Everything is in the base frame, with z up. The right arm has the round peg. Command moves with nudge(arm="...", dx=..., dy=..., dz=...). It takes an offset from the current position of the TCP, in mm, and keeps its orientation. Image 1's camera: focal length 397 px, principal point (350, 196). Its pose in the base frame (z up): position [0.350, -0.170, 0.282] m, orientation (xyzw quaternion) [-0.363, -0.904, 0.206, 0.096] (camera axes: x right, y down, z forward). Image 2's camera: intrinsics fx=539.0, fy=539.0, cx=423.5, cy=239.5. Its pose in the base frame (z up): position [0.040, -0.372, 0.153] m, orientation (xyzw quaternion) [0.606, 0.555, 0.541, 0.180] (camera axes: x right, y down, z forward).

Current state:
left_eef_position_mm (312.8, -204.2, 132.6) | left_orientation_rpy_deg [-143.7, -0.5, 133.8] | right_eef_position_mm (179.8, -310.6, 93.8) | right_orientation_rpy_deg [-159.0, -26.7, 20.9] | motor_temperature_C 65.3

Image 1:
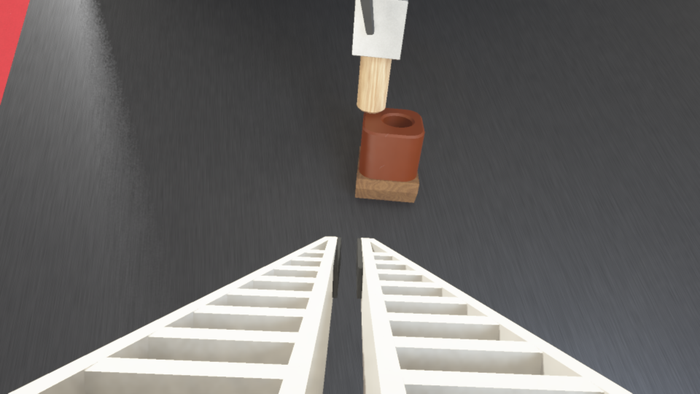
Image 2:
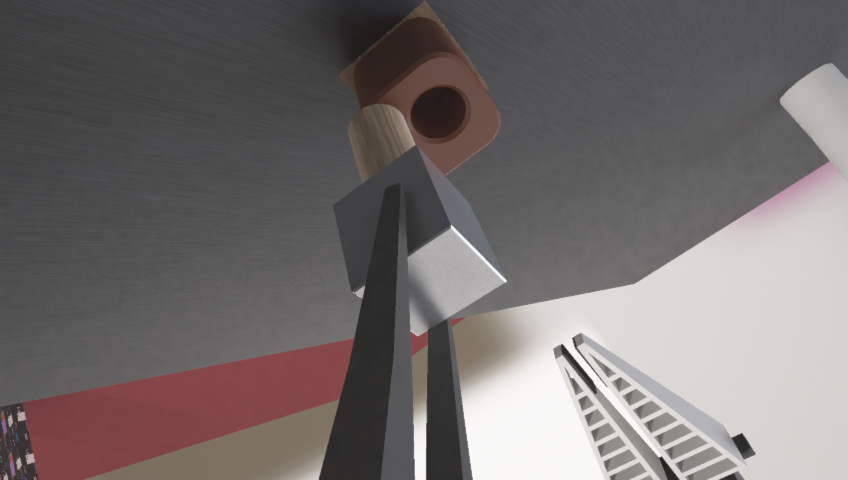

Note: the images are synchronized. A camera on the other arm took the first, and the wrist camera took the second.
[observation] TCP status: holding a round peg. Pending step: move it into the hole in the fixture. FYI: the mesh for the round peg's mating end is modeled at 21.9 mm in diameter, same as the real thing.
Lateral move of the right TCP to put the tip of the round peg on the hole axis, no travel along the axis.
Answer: nudge(arm="right", dx=-4.2, dy=23.6, dz=6.6)

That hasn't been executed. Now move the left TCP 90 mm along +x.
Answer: nudge(arm="left", dx=90.0, dy=0.0, dz=0.0)
